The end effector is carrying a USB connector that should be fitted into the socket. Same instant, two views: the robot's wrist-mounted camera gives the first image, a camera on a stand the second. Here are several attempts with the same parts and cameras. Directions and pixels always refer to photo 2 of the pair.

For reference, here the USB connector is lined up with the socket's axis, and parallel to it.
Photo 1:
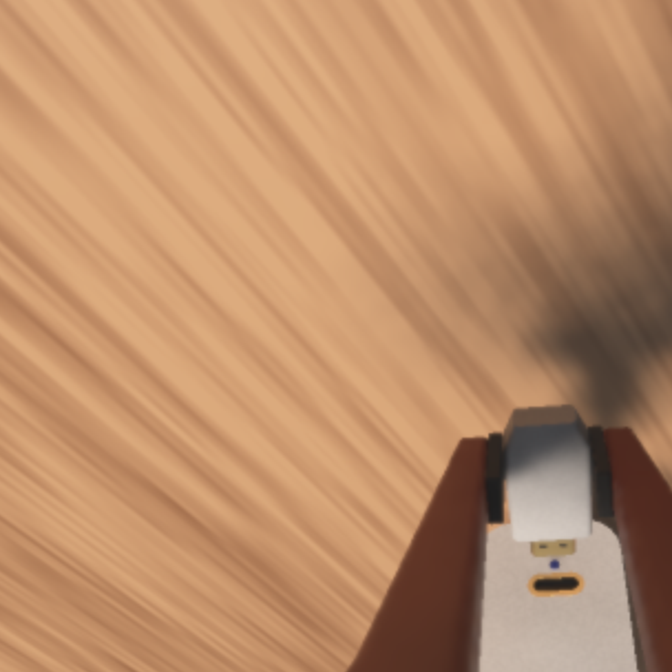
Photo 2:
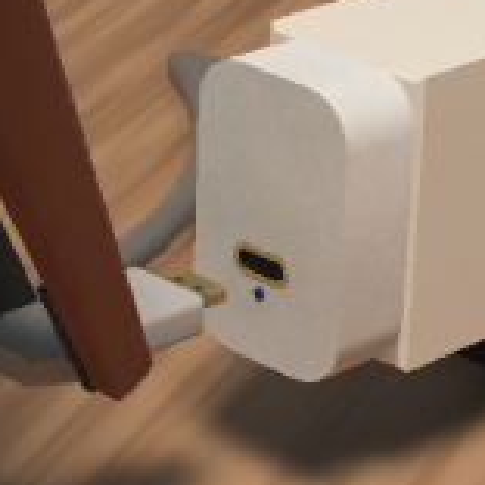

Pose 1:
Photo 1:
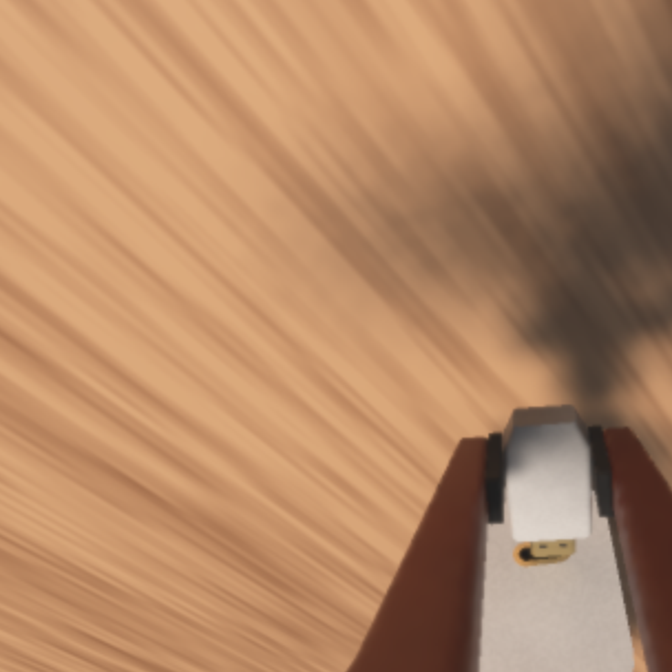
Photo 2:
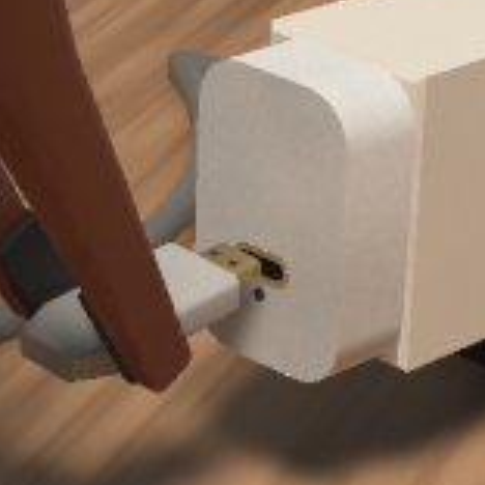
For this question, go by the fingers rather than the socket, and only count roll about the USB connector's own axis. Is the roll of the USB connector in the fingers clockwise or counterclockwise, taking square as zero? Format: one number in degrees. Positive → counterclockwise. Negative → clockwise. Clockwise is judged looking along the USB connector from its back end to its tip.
0

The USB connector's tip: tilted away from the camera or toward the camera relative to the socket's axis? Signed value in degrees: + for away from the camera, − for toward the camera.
-3

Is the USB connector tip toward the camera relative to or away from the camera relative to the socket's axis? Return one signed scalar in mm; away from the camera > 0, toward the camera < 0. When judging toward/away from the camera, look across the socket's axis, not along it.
1
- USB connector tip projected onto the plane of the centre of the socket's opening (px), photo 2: (250, 253)
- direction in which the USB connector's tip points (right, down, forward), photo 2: [0.66, -0.41, 0.63]
